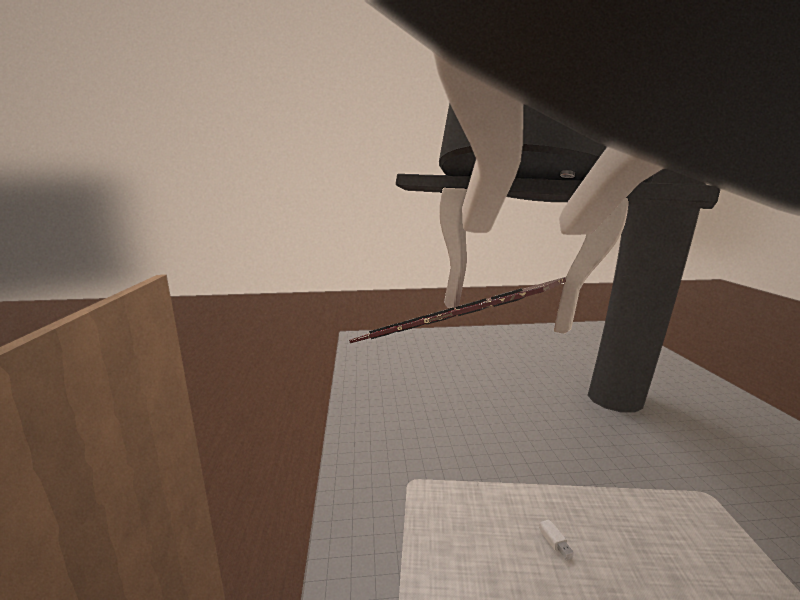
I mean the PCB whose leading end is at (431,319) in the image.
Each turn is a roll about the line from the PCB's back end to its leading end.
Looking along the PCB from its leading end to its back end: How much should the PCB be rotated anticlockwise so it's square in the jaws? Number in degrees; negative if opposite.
-26

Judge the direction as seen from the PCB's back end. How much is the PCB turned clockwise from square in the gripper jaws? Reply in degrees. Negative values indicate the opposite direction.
+26

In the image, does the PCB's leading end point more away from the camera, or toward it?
toward

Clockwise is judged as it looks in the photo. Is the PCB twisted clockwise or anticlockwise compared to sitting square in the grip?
anticlockwise
